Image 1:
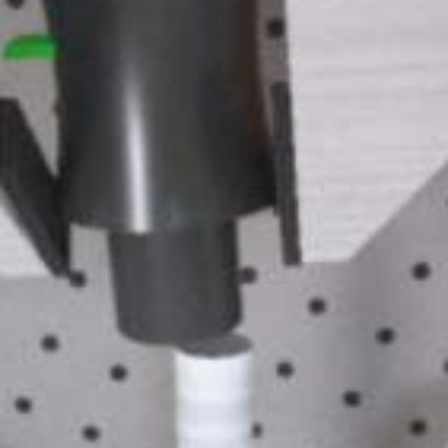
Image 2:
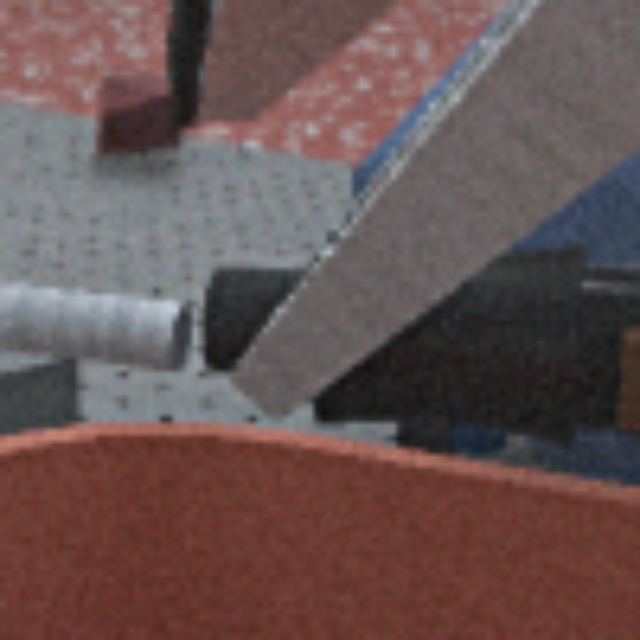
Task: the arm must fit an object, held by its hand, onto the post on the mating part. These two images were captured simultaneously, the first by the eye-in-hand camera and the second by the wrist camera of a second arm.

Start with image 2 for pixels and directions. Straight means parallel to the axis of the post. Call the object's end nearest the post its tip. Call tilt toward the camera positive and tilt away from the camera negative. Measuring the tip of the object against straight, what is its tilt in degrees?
+3°
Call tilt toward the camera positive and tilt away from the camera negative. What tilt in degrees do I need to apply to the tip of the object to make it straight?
-3°
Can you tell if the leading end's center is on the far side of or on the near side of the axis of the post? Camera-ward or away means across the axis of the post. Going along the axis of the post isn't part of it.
far side
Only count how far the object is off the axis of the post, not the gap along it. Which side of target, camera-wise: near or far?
Far.
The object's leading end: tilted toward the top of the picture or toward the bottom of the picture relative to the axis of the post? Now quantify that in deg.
down, 2°
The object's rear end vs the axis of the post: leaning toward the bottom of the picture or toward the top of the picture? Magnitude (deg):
up, 2°
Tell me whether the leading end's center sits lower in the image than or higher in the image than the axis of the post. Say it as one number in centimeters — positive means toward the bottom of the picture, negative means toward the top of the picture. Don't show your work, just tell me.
-0.23
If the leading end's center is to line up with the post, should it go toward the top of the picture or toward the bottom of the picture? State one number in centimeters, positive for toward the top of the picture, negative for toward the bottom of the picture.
-0.23
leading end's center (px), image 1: x=180, y=323
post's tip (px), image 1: x=213, y=344
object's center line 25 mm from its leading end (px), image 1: x=154, y=35
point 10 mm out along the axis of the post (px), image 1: x=212, y=238
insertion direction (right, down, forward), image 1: [0.00, 0.93, 0.37]
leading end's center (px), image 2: x=214, y=319
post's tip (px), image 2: x=181, y=338
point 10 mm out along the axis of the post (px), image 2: x=278, y=349
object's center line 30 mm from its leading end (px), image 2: x=524, y=342
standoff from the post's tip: 0.25 cm
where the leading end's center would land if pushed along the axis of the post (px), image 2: x=190, y=316
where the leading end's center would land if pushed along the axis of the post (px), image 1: x=181, y=350
